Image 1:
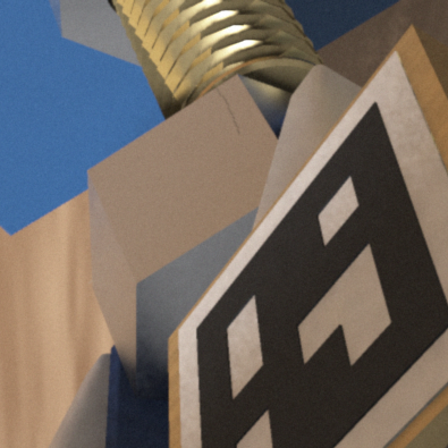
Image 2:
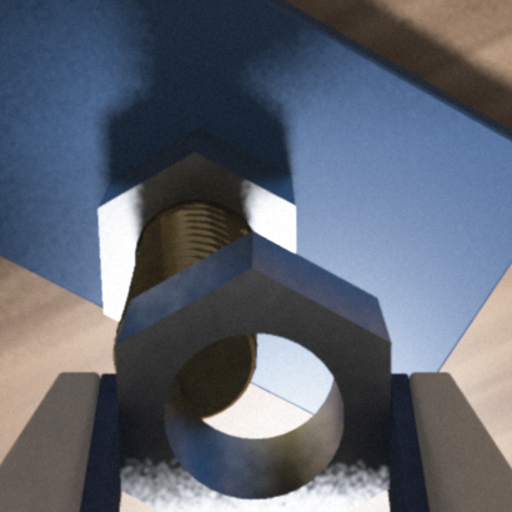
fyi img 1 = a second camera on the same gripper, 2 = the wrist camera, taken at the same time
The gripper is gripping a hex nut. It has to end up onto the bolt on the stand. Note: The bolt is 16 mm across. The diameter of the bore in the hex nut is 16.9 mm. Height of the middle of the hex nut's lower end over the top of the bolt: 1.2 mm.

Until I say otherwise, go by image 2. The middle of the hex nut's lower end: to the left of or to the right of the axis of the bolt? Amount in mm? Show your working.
Leading end at x=255, y=364, bolt at x=184, y=359
Gap along the axis ≈ 1.2 mm
Pushed straight on, it lands at x=255, y=359
Its miss has a component of 70.6 px to the right
Scale that way ≈ 9.37 px/mm
Offset = 70.6 / 9.37 = 7.5 mm
Final answer: Right, 7.5 mm
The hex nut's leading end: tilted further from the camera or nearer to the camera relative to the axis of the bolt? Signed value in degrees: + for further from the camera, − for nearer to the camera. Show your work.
If it were straight, the hex nut would be seen about 26° from end-on
It's seen about 22° from end-on
Its tail end leans 26 - 22 = 4° nearer to the camera, so its leading end points further from the camera
Final answer: 4
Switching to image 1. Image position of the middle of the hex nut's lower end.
x=224, y=202
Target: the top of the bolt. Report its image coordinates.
x=265, y=133
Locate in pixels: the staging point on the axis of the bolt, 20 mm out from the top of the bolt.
x=348, y=289
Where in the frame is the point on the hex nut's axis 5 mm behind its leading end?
x=244, y=238
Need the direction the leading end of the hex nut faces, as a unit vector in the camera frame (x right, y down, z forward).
[-0.40, -0.70, 0.59]
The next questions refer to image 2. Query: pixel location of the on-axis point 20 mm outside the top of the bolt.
x=170, y=455
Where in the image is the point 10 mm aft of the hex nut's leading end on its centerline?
x=254, y=402
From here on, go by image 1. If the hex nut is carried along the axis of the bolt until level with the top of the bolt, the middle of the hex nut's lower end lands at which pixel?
x=220, y=193
